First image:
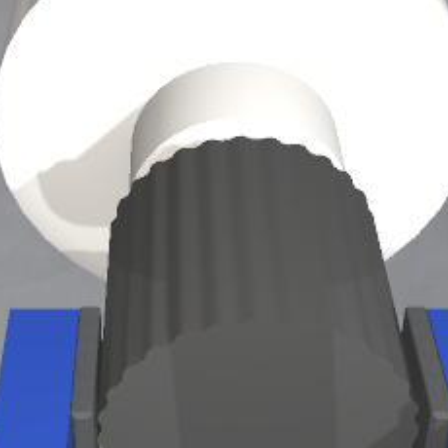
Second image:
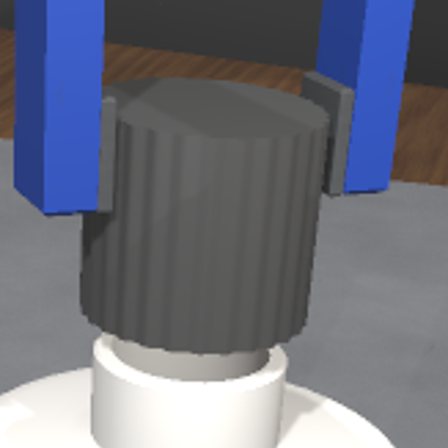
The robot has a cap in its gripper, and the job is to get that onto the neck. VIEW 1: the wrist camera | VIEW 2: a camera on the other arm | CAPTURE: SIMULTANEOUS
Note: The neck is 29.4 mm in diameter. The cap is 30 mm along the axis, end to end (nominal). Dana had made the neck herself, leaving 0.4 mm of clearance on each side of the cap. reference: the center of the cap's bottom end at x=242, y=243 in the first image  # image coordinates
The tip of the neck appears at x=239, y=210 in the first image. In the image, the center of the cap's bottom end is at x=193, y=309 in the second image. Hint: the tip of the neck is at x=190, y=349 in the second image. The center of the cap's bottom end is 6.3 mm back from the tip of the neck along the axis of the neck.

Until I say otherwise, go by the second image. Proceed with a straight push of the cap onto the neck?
Yes. It's lined up and straight, so guide it straight on.
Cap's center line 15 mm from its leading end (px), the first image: x=249, y=330
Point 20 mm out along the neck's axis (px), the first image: x=248, y=322
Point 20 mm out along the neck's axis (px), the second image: x=200, y=219
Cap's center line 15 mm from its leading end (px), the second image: x=200, y=211
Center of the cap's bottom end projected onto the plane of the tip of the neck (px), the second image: x=190, y=349
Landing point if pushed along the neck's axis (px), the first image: x=239, y=211
